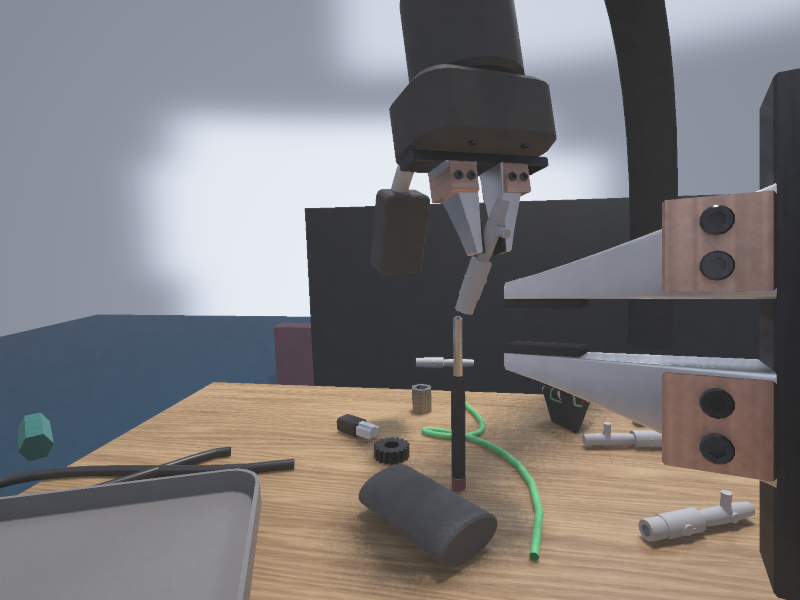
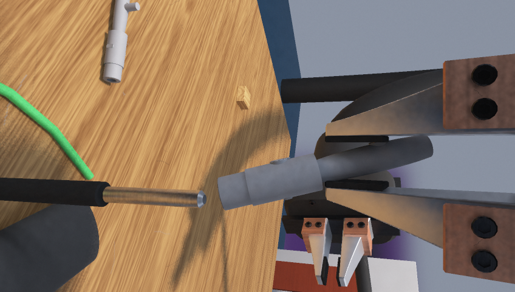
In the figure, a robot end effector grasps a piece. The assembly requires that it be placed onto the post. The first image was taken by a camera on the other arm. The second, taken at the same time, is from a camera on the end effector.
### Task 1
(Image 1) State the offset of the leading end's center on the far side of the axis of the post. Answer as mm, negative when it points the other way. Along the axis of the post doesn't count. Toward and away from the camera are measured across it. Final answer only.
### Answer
-3
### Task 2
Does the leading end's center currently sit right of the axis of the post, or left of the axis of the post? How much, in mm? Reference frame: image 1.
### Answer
Right, 4 mm
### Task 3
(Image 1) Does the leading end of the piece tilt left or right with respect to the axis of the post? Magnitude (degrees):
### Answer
Left, 19°
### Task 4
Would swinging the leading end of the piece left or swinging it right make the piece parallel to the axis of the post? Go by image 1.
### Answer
Right
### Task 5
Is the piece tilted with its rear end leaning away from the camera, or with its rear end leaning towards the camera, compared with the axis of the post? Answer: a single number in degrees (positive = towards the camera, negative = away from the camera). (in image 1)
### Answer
5
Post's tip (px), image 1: [457, 316]
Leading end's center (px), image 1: [463, 311]
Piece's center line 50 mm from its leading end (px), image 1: [492, 230]
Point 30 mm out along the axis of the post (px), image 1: [457, 266]
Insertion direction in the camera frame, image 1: [0.02, 0.99, 0.15]
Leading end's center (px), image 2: [221, 194]
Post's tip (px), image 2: [204, 199]
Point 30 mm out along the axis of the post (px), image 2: [299, 204]
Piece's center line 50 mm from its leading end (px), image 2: [372, 158]
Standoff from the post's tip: 4 mm
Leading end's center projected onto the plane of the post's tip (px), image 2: [210, 193]
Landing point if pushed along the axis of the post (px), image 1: [463, 317]
